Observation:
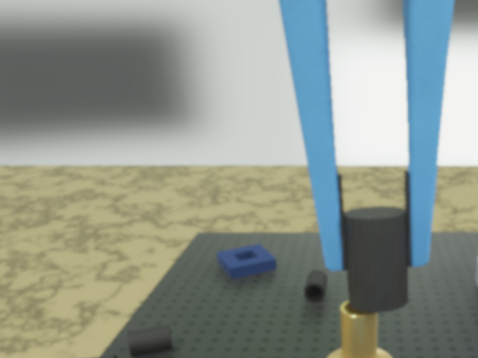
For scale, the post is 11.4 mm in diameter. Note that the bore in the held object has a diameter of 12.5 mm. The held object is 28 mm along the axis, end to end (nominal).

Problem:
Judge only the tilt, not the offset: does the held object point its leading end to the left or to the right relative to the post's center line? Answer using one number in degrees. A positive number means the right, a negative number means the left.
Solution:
+2.9

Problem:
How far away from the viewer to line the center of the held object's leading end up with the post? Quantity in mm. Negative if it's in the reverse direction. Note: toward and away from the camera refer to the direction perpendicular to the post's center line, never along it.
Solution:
-1

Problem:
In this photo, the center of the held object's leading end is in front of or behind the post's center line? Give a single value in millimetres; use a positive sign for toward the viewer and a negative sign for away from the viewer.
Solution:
-1

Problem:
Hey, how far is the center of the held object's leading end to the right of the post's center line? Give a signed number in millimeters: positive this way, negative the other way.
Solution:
+6

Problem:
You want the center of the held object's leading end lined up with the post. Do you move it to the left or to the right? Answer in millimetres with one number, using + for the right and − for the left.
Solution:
-6

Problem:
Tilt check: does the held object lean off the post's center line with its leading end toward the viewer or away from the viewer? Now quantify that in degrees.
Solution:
Toward, 7.0°

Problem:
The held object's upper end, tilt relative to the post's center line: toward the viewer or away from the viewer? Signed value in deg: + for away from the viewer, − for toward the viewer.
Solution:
+7.0
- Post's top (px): (359, 307)
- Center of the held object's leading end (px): (378, 301)
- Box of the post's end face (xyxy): [340, 298, 377, 316]
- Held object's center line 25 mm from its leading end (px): (375, 221)
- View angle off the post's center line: 61.4°
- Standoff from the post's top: 1 mm
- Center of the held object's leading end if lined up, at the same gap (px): (359, 303)
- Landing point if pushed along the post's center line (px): (378, 305)
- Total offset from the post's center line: 6 mm
